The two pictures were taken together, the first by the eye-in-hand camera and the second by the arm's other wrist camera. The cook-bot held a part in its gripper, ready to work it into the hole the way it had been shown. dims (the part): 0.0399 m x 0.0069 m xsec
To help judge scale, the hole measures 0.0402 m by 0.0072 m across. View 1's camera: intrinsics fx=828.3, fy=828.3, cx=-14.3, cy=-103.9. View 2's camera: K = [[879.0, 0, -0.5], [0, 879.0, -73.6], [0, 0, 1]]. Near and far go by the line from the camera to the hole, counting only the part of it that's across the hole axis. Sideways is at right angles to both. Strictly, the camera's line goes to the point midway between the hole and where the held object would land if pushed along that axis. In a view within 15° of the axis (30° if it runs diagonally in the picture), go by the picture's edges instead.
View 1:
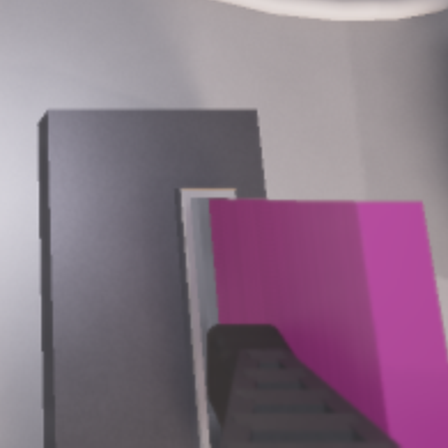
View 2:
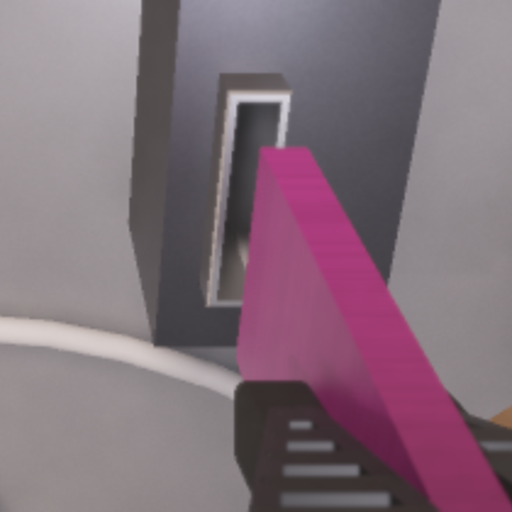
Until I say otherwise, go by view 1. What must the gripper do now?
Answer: It's lined up and straight, so push it straight in.
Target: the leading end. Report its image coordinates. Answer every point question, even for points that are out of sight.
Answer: (240,328)
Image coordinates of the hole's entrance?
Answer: (219,317)
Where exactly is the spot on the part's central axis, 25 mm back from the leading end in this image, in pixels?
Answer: (293,356)
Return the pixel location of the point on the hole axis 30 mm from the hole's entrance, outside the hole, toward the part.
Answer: (275,346)
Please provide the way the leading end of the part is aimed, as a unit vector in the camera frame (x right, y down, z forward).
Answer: [0.00, 0.34, 0.94]
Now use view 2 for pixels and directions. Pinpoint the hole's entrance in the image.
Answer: (247,205)
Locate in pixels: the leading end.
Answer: (269,256)
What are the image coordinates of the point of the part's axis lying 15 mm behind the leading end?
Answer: (300,331)
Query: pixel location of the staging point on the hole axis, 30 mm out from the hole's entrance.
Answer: (306,346)
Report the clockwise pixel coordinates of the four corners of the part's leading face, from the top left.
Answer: (260,146), (306,146), (277,356), (235,356)
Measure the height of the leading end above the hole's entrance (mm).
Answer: 12.5 mm
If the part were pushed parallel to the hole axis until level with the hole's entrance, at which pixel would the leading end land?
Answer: (247,205)
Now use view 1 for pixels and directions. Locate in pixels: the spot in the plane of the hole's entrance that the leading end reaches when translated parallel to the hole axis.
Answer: (219,317)
